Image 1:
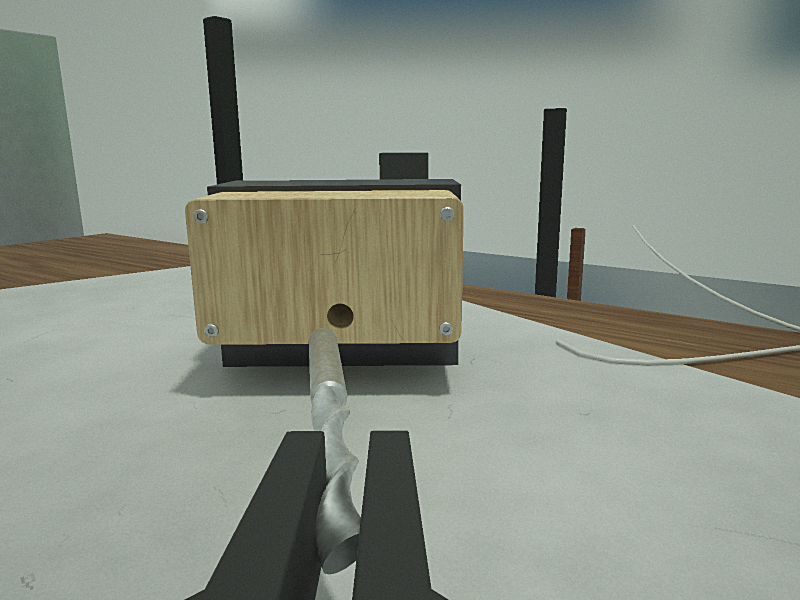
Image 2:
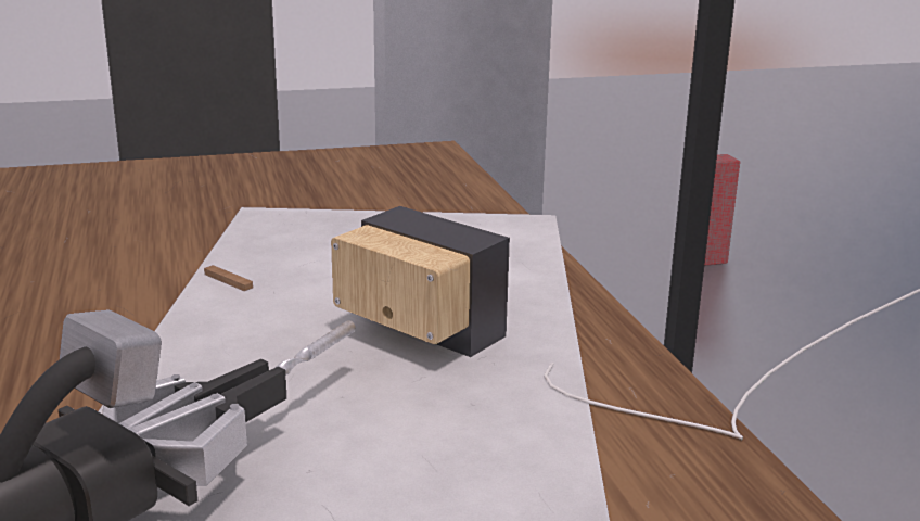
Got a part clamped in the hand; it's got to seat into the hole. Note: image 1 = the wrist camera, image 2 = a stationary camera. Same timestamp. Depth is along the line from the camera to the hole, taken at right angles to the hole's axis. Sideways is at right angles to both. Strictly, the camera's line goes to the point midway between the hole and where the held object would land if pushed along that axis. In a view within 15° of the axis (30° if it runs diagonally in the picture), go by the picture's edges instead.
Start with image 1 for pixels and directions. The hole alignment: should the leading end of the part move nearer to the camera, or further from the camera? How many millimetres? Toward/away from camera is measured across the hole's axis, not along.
1 mm further
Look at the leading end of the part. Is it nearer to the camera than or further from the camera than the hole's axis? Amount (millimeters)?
1 mm nearer
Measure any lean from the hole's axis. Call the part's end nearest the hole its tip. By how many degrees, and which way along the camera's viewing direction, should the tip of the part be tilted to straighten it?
4° toward the camera
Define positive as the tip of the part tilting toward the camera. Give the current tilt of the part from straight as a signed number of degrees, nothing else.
-4
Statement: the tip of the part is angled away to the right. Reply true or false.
false
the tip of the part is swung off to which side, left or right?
left
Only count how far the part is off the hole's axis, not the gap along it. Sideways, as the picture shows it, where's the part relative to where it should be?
Too far left
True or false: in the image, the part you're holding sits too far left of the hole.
True
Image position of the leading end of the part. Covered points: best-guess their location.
(322, 340)
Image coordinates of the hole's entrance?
(340, 316)
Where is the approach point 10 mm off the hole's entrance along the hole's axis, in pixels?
(337, 324)
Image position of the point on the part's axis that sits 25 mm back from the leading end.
(326, 370)
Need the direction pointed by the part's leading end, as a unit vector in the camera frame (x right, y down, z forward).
[-0.16, -0.24, 0.96]
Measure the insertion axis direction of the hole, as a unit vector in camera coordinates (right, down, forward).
[0.00, -0.25, 0.97]
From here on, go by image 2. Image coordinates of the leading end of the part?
(350, 326)
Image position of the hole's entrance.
(387, 312)
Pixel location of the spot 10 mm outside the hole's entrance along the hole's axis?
(376, 318)
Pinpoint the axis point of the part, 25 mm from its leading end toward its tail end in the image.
(326, 341)
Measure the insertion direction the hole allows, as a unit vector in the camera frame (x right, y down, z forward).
[0.62, -0.28, 0.73]
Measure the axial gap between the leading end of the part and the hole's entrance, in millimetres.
32
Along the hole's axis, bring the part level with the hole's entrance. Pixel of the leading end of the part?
(385, 309)
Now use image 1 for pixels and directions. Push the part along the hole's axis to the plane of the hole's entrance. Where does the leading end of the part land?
(334, 311)
